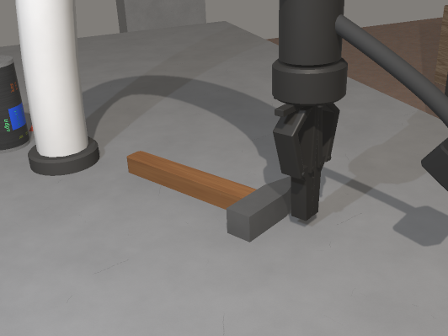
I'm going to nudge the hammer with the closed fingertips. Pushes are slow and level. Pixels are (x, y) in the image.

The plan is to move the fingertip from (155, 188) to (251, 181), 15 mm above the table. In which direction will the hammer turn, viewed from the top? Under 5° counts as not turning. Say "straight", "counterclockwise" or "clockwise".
clockwise
